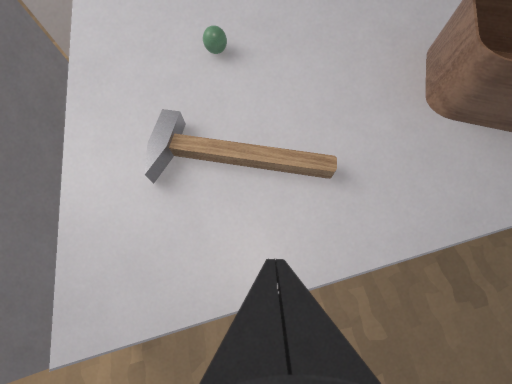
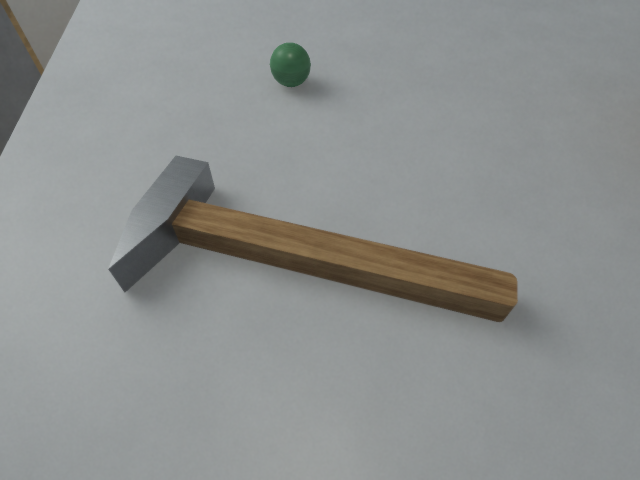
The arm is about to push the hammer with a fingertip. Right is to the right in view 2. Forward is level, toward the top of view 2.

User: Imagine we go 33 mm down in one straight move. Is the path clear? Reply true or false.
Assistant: true
